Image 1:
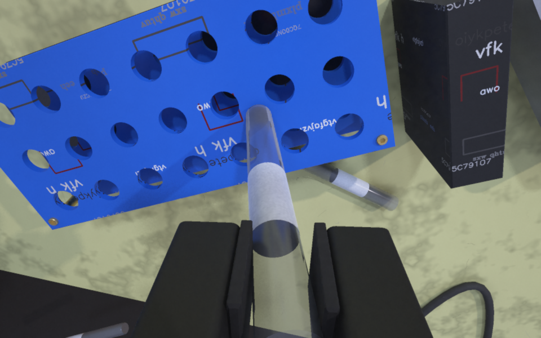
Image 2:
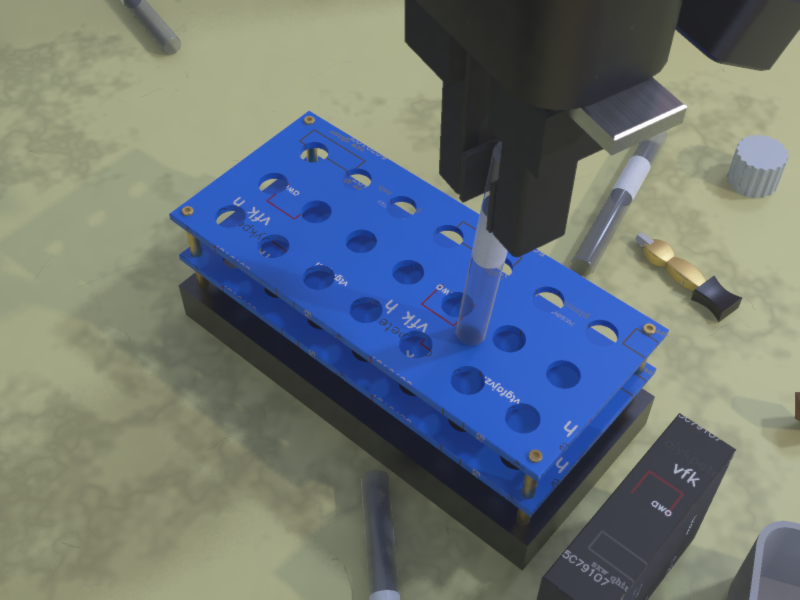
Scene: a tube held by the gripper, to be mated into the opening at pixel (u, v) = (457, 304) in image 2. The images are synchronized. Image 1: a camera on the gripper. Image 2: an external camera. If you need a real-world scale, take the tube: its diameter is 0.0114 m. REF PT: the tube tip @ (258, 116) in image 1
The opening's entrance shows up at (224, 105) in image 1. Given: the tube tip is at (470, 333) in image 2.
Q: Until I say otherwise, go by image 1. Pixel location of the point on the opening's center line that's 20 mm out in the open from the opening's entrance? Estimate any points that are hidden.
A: (215, 123)
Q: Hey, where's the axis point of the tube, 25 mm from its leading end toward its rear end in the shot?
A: (261, 141)
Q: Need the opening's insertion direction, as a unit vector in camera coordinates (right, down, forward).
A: [0.04, -0.51, 0.86]
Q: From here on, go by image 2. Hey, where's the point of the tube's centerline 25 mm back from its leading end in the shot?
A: (478, 297)
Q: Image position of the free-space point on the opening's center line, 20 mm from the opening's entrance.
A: (459, 270)
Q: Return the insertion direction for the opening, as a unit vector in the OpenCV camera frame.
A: [0.00, 0.62, 0.78]
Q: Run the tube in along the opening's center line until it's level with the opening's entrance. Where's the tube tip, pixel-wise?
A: (470, 335)
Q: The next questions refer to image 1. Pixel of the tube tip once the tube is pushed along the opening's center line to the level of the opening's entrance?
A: (258, 115)
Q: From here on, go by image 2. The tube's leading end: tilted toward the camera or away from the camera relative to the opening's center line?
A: away
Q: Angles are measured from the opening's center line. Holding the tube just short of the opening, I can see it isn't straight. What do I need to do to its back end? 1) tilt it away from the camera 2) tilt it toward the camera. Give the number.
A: 1
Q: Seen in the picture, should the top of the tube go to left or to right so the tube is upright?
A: left
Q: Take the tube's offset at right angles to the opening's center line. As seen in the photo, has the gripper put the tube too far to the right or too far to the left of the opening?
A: It has put it too far to the right.
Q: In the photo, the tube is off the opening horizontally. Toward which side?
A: The right side
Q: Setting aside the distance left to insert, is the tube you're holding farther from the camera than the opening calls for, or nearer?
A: Nearer
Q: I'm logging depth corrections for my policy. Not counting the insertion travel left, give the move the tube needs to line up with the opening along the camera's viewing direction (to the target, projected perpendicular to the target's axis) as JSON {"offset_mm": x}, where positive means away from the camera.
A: {"offset_mm": 14.2}
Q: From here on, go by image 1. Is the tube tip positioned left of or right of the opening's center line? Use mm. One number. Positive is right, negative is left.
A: 15.3
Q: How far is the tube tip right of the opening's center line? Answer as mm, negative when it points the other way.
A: 15.3
